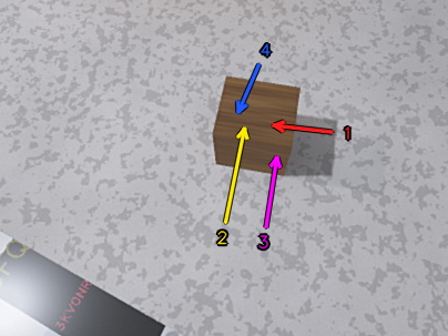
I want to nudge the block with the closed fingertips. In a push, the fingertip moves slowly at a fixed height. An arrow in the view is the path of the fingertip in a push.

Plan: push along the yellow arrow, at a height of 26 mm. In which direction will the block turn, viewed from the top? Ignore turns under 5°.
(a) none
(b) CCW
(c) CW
c

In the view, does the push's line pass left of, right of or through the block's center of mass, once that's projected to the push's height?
Left of it

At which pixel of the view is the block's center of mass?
[255, 127]

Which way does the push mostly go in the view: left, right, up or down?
up

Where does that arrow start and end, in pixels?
From [225, 222] to [244, 128]
